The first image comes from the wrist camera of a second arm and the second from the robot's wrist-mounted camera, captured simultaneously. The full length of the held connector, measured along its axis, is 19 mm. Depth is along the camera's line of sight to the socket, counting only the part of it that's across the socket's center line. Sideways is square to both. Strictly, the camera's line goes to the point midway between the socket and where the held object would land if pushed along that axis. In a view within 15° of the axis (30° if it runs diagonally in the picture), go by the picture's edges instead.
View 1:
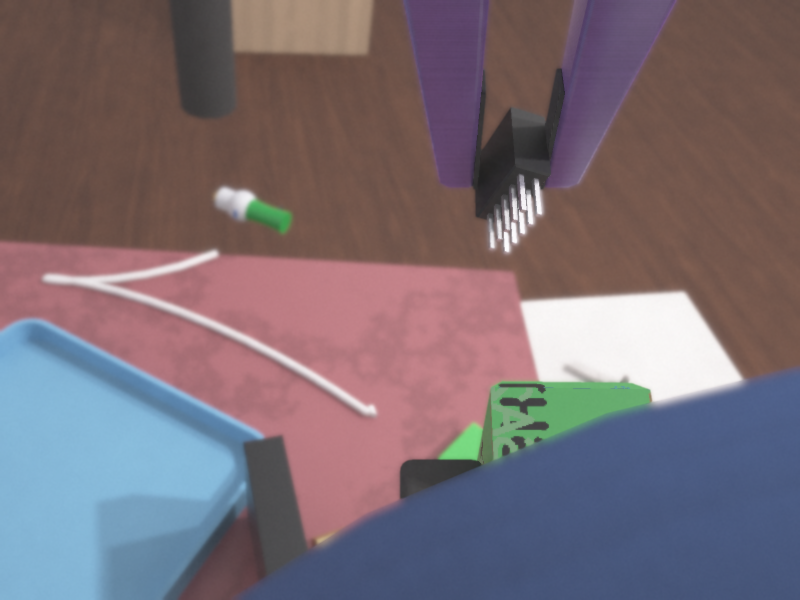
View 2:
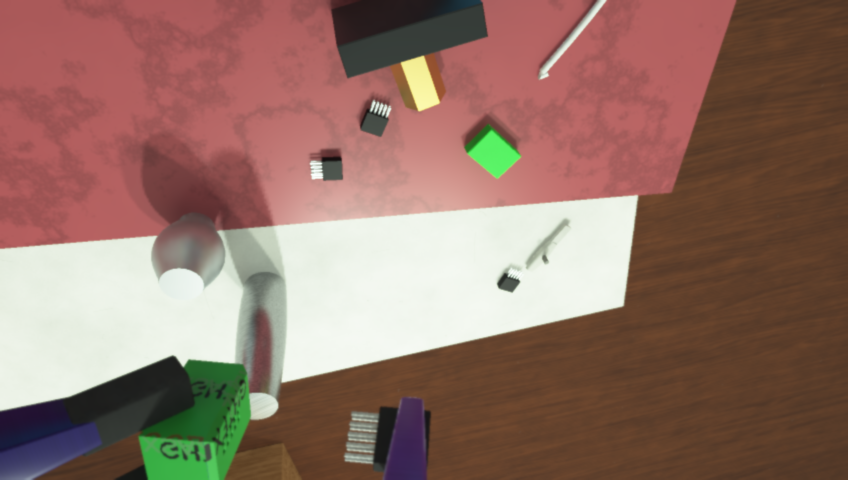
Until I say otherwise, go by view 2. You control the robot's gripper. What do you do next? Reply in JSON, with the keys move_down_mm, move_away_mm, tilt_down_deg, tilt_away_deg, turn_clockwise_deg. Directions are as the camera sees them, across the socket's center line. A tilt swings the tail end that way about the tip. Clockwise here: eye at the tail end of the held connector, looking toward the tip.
{"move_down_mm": 1.3, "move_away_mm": 2.3, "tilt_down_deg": 0, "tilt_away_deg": 0, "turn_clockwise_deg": 22}
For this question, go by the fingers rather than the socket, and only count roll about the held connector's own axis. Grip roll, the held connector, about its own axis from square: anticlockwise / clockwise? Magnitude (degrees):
Anticlockwise, 22 degrees
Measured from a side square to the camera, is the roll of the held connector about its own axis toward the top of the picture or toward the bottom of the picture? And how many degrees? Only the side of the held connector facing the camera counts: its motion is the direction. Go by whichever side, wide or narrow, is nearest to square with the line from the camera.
Up, 20 degrees
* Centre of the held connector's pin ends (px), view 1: (514, 232)
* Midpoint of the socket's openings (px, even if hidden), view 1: (546, 412)
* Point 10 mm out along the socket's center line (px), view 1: (540, 345)
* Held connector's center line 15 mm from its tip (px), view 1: (508, 159)
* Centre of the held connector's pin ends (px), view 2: (348, 435)
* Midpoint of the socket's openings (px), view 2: (231, 430)
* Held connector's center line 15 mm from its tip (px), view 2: (410, 441)
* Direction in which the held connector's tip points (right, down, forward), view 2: [-1.00, -0.09, 0.01]
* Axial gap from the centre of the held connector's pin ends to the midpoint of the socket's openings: 2.90 cm
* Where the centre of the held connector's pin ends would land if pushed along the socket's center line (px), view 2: (229, 424)
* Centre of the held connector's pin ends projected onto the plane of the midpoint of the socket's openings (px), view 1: (526, 410)
